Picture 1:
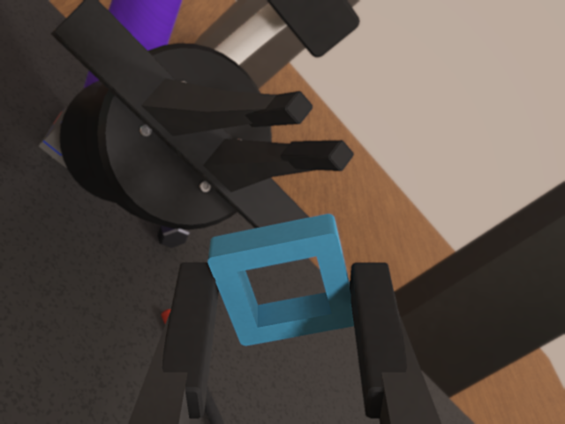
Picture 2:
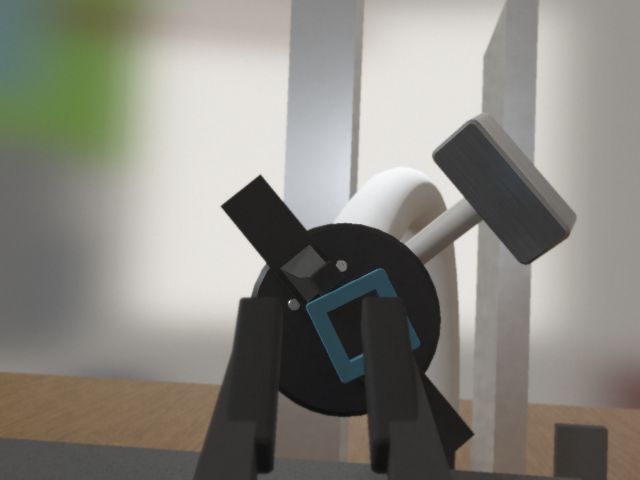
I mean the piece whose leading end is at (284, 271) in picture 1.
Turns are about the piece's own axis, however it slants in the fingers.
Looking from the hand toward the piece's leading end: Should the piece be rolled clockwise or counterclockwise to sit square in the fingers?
clockwise

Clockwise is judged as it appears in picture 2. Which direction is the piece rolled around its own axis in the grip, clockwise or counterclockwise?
clockwise

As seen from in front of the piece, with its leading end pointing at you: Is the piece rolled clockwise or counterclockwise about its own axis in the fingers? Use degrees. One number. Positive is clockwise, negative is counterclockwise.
13
